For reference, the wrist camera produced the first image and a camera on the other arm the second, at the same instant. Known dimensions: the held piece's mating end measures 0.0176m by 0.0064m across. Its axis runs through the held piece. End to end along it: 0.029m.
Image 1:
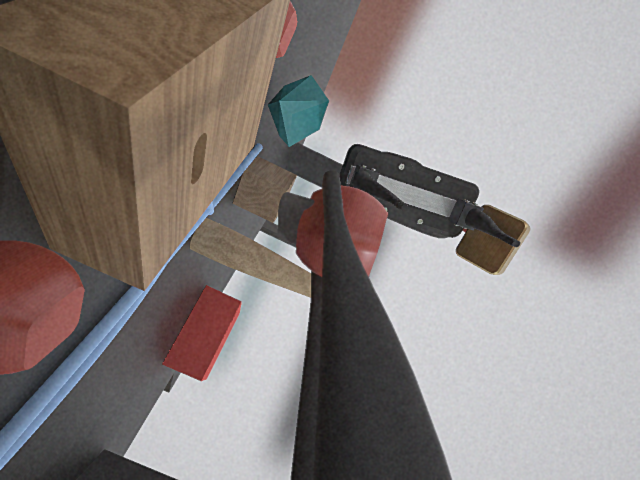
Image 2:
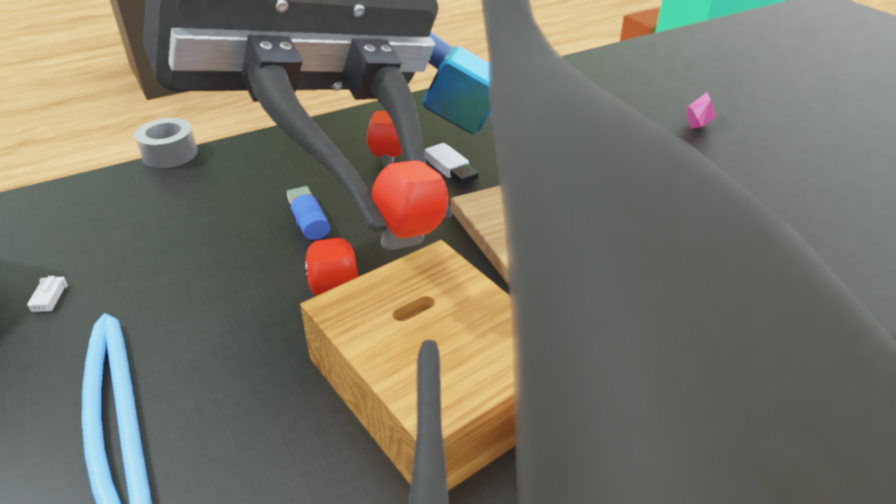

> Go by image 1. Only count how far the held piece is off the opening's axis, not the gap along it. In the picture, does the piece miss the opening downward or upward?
It misses downward in the picture.

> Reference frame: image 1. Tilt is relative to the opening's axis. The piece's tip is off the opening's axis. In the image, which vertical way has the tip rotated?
Down

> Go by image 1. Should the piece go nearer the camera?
No

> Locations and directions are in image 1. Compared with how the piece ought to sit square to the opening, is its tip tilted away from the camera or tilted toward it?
Away from the camera
